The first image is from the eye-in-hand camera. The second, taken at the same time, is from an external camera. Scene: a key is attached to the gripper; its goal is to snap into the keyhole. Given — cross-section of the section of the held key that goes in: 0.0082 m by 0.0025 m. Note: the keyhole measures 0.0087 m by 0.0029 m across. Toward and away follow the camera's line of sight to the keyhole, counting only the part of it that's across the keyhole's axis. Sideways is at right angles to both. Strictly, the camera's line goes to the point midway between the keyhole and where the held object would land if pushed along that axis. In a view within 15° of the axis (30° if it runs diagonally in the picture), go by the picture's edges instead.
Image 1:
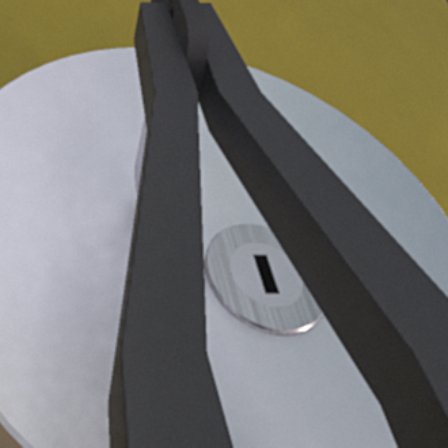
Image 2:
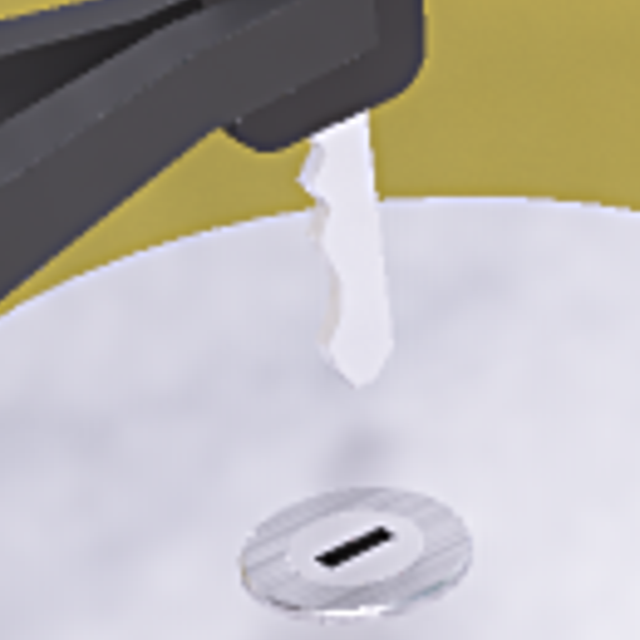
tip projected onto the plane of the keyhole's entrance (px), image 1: (139, 198)
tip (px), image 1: (141, 190)
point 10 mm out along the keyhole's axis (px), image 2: (345, 465)
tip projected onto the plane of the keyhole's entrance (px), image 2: (361, 401)

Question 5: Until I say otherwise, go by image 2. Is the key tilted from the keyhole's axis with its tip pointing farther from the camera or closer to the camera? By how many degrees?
0 degrees
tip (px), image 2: (358, 379)

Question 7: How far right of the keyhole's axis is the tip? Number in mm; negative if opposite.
2.5

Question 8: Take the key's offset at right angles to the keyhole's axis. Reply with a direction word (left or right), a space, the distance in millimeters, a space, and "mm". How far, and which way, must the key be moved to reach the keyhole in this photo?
left 2.5 mm
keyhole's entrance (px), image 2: (355, 547)
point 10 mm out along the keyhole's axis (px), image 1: (277, 244)
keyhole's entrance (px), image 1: (265, 273)

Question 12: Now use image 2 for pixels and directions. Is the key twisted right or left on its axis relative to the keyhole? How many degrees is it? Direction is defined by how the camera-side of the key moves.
1 degree right
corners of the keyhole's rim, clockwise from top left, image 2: (312, 558), (380, 526), (397, 537), (329, 569)
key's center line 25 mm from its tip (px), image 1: (158, 111)
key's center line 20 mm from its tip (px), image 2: (339, 217)

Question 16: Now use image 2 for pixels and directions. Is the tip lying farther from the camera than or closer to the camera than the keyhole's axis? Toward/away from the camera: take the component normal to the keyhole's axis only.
farther

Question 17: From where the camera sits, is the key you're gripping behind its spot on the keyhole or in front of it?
Behind

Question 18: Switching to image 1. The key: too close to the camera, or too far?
Too far
